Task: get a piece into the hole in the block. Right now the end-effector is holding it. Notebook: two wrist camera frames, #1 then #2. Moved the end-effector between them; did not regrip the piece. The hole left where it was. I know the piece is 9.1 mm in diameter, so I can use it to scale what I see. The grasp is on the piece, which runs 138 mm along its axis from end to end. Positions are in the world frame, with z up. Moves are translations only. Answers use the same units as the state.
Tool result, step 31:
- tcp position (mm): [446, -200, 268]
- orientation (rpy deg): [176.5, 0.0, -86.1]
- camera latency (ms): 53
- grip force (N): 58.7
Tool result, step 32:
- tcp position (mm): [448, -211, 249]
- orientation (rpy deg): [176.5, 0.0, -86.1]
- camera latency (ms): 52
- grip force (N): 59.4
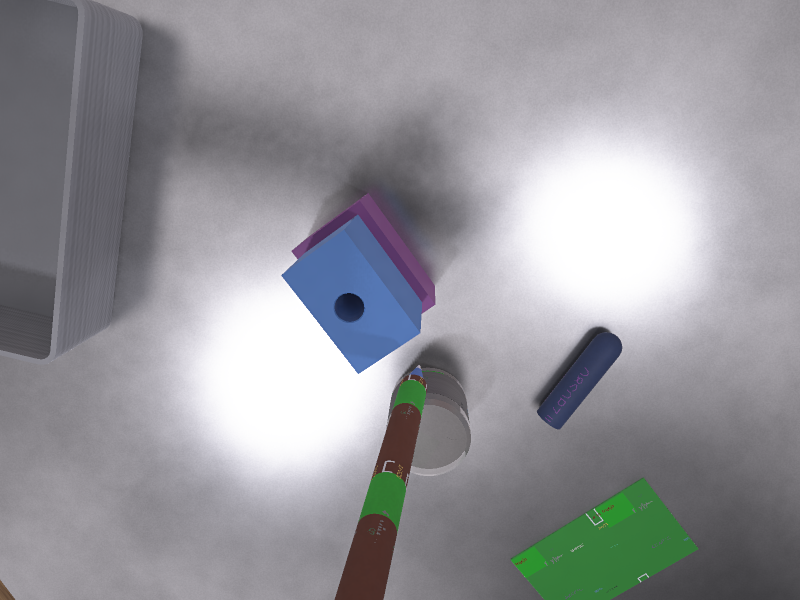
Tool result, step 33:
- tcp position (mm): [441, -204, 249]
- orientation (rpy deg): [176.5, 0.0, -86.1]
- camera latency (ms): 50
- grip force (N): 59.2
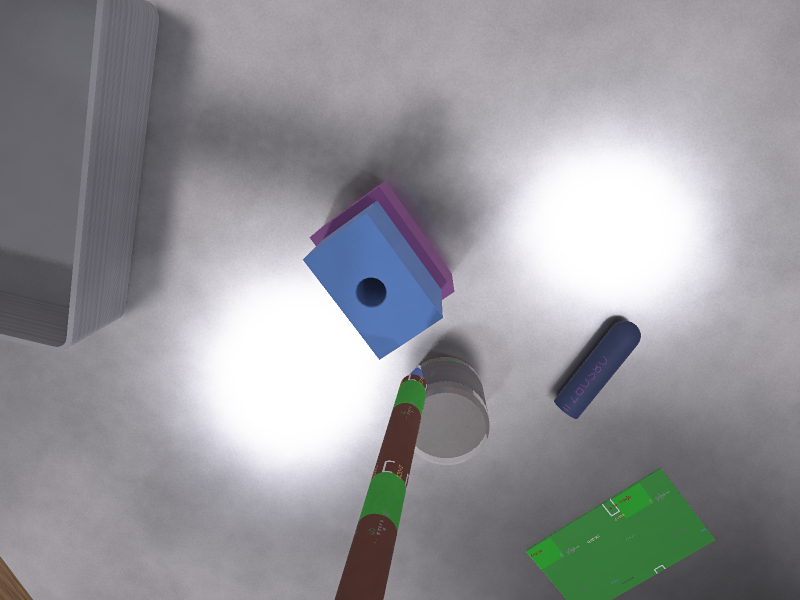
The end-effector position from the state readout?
[441, -204, 249]

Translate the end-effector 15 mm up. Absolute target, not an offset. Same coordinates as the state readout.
[441, -204, 264]

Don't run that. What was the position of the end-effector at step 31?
[446, -200, 268]

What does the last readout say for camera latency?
50 ms
